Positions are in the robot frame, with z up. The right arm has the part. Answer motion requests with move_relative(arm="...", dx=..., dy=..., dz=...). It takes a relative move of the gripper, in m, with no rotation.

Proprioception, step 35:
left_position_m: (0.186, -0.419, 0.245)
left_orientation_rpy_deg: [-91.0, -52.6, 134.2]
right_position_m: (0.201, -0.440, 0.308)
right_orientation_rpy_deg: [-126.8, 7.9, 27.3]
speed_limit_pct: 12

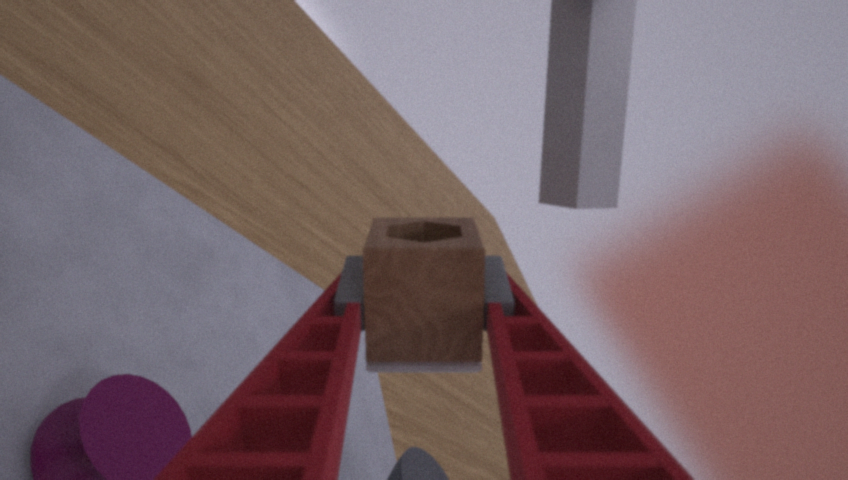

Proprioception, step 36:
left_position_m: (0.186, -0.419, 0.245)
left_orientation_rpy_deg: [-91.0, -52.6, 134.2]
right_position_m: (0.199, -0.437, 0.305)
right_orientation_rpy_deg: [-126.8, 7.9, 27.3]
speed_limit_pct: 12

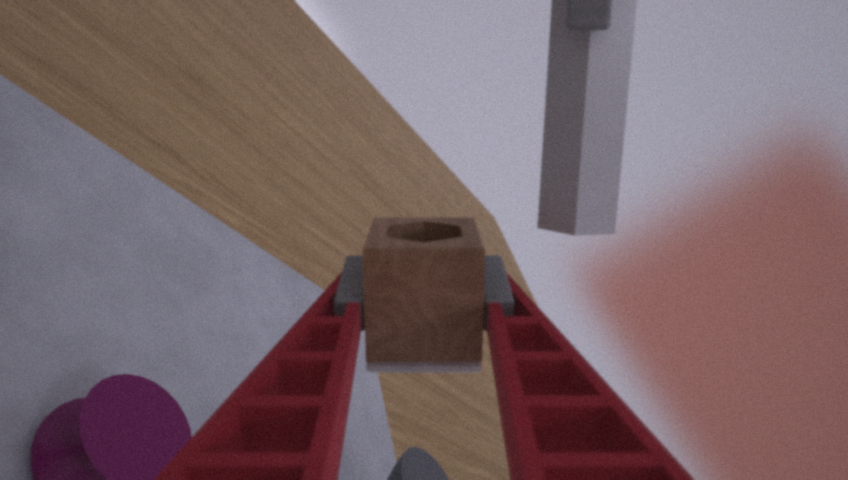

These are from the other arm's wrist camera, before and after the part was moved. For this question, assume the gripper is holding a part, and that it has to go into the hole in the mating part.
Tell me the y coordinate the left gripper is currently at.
-0.419
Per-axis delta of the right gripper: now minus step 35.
(-0.002, 0.003, -0.003)
